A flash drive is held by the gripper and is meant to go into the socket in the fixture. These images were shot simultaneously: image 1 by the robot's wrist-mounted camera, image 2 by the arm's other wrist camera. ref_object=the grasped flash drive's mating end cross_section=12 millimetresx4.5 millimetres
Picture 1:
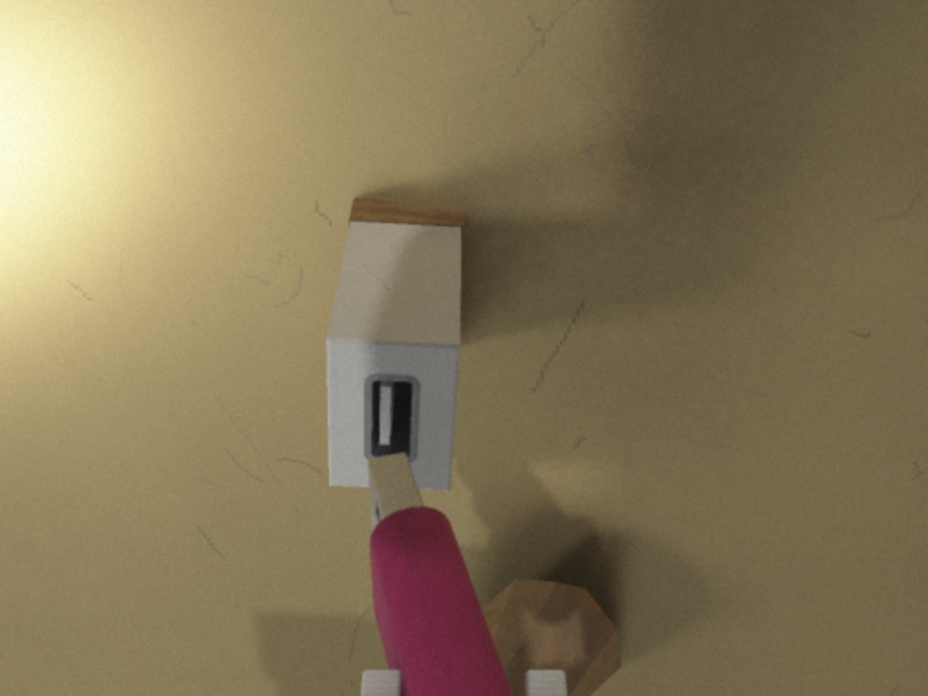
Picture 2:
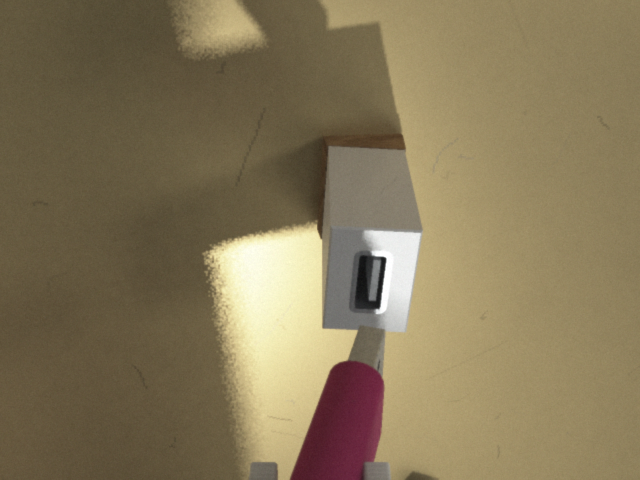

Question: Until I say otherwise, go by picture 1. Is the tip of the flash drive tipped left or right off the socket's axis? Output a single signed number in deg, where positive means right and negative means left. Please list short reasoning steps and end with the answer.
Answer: Tip at [388, 493]
20 mm back along its center line: [427, 622]
If it were straight, that would be at [376, 625]
The difference has a component of 51.3 px right
At about 9.88 px/mm, that's 51.3 / 9.88 = 5.2 mm
Its back end leans asin(5.2 / 20) = 15° that way, so its tip points left
Final answer: -15
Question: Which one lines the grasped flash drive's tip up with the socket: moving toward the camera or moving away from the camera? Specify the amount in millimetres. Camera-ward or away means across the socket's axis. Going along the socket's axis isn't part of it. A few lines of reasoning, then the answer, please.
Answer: Picture 1: tip at [388, 493], socket at [391, 420]
Picture 2: tip at [371, 353], socket at [370, 283]
Let g be the gap along the axis, d the offset away from picture 1's camera, and s the offset to the right in picture 1
s ≈ 0.5 mm
In picture 1 it looks 8.6 mm out along the axis: 0.61 g + 0.79 d = 8.6
In picture 2 it looks 12.1 mm out along the axis: 0.6 g - 0.78 d - 0.18 s = 12.1
Solving: g = 17.2 mm, d = -2.4 mm
Final answer: 2.4 mm away
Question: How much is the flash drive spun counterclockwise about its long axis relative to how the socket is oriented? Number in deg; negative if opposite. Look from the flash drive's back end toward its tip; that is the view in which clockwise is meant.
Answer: 3
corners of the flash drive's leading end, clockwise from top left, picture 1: [366, 457], [405, 450], [408, 527], [372, 534]
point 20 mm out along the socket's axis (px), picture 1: [381, 524]
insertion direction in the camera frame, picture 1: [0.00, -0.55, 0.84]
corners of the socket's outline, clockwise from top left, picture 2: [359, 254], [387, 256], [380, 309], [353, 308]
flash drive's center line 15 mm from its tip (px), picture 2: [352, 416]
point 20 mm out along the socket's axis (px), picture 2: [377, 354]
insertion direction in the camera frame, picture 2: [0.00, -0.55, 0.84]
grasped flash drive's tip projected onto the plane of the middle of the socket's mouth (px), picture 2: [365, 292]
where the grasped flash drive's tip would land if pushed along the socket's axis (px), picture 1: [396, 406]
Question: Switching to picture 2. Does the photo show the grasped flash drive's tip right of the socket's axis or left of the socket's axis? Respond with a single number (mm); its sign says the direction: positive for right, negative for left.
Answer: -1.0
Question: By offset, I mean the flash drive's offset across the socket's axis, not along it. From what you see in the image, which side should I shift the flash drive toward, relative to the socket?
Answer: The right
